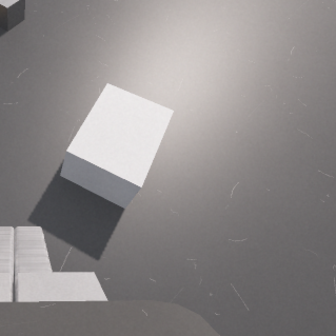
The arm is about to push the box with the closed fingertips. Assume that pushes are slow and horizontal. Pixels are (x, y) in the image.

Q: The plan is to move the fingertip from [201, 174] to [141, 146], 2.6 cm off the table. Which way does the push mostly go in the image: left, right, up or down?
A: left

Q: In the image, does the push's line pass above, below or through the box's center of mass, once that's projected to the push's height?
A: Through it

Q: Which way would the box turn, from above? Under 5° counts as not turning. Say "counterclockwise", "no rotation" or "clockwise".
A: no rotation
